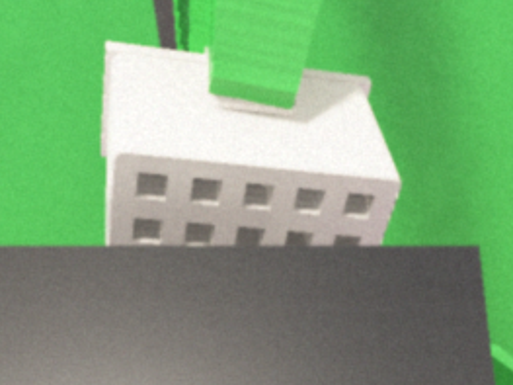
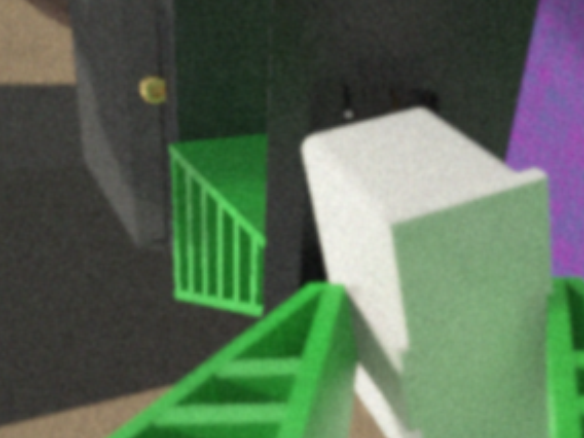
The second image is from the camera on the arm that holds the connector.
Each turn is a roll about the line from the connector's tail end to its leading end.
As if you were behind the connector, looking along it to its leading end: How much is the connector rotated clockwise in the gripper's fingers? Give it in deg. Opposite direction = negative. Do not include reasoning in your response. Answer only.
-2
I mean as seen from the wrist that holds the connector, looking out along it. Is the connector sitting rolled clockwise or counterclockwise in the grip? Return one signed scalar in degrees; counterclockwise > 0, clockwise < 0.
2
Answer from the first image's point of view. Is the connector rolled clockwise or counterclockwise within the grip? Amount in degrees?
clockwise, 2 deg
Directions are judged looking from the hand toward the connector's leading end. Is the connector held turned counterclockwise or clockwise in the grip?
counterclockwise
